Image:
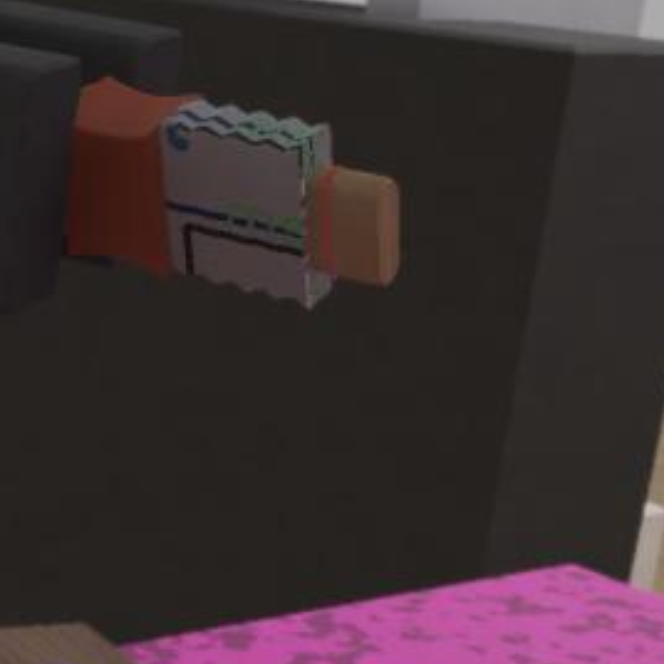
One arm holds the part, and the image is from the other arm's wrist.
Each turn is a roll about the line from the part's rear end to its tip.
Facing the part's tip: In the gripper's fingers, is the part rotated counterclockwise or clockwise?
counterclockwise
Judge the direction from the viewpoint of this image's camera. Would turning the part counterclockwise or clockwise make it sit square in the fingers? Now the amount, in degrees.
20 degrees clockwise
